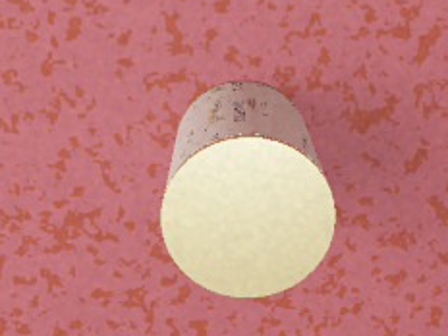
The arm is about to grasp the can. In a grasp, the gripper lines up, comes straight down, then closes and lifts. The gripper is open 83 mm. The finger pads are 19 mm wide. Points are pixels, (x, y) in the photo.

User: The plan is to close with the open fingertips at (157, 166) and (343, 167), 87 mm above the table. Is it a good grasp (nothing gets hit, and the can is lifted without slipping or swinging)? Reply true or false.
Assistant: true
